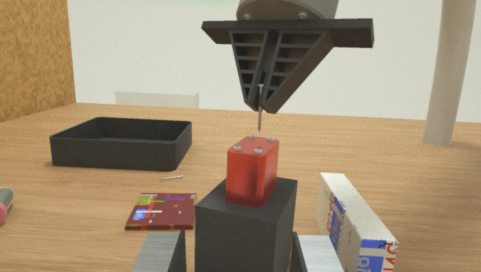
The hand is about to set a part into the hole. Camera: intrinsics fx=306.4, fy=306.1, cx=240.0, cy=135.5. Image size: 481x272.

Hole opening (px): x=259, y=147
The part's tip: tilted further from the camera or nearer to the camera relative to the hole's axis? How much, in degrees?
2° further
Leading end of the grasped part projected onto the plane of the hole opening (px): x=258, y=146
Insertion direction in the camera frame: [-0.05, 0.97, 0.25]
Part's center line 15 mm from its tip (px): x=260, y=108
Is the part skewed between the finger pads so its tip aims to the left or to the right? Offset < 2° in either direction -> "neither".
neither
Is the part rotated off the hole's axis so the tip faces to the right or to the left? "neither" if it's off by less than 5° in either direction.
neither
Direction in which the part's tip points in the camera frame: [-0.02, 0.96, 0.29]
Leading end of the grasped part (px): x=259, y=132
